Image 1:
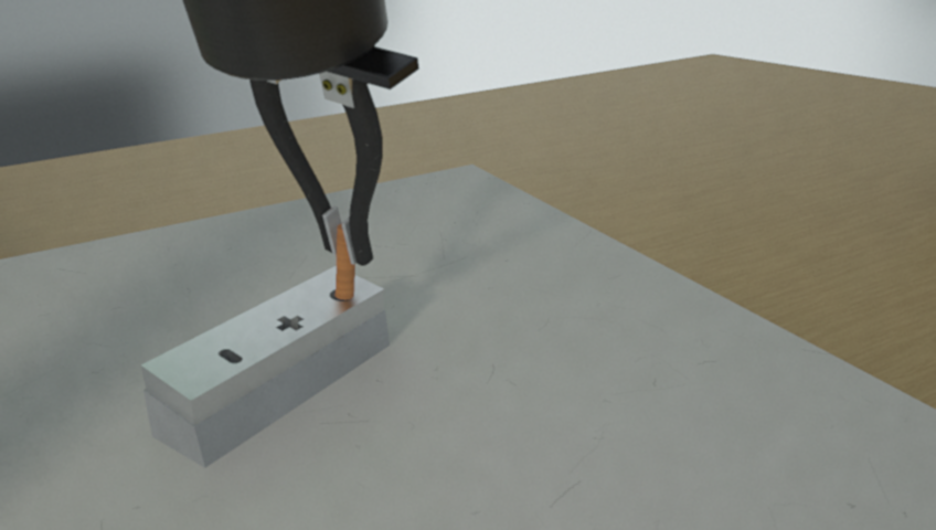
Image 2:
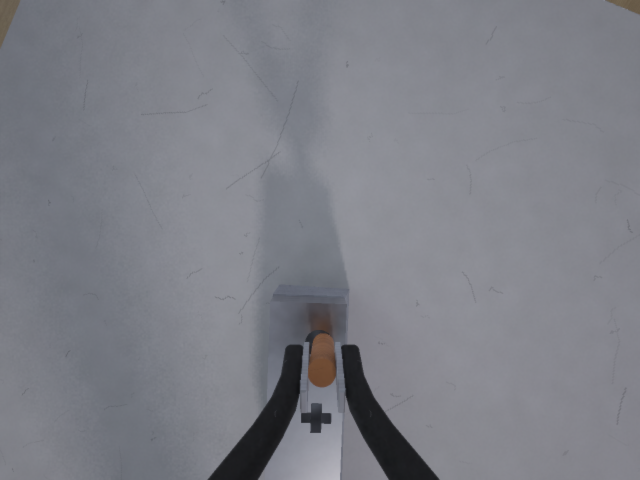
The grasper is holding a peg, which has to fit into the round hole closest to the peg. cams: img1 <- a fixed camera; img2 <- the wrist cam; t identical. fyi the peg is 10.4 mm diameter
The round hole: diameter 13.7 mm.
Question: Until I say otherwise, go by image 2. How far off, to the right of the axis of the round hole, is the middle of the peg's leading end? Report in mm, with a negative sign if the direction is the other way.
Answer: 2.2

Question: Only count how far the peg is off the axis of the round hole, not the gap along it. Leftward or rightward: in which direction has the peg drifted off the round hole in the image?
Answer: Rightward

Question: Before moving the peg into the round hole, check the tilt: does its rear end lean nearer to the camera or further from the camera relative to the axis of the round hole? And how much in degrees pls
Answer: nearer, 5 deg

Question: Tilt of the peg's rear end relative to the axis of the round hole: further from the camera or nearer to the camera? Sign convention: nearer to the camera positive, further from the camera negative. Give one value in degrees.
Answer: 5

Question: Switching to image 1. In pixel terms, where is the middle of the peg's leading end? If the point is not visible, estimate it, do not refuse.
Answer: (344, 295)

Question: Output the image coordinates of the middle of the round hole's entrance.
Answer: (341, 294)

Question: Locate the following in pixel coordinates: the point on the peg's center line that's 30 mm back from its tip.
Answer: (346, 245)

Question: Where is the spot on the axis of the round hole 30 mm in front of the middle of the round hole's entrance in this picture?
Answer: (341, 246)

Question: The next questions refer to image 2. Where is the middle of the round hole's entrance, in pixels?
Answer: (318, 343)

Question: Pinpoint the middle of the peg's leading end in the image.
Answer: (323, 344)

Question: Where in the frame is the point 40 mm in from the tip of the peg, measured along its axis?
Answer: (321, 372)

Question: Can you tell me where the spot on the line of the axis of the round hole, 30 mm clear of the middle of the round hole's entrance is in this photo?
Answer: (318, 369)

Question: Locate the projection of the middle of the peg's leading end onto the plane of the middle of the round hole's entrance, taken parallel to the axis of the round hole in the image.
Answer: (323, 343)

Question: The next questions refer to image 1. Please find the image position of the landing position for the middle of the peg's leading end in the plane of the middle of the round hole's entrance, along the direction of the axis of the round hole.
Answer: (344, 296)
